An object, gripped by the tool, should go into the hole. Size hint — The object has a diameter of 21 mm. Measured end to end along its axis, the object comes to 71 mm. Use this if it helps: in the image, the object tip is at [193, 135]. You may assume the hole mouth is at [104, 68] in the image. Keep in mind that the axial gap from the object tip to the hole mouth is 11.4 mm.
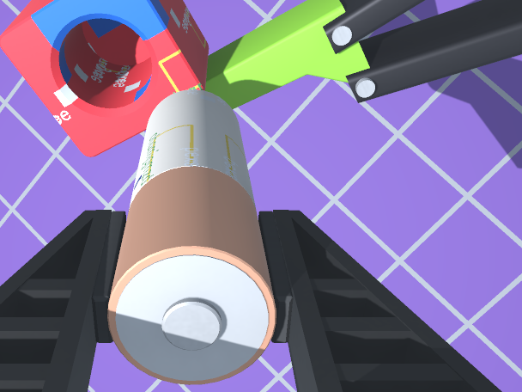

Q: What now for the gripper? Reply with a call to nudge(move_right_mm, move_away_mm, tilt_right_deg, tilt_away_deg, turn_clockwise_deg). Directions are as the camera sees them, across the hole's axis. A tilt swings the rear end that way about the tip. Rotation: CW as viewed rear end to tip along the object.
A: nudge(-23.1, -4.6, 0, 9, 0)

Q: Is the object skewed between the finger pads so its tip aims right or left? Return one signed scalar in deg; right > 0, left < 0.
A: 0

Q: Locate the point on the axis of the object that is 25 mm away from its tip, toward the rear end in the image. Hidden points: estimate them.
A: [192, 179]

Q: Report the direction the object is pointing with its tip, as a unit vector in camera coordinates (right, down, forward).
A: [0.00, -0.46, 0.89]

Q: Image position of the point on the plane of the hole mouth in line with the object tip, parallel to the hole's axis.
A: [195, 112]

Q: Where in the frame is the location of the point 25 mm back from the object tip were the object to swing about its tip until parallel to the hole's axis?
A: [186, 197]
